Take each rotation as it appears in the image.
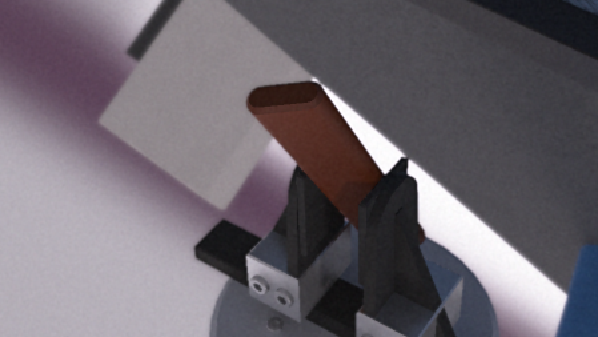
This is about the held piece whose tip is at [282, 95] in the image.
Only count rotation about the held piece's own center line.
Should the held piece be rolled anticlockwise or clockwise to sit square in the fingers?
clockwise
